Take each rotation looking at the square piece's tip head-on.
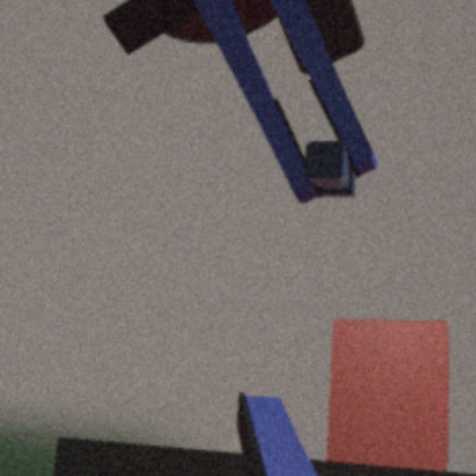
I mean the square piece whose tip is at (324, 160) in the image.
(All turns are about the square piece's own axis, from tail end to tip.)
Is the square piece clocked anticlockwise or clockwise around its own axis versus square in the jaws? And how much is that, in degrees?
27° clockwise
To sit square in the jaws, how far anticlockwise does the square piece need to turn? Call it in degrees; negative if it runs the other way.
27
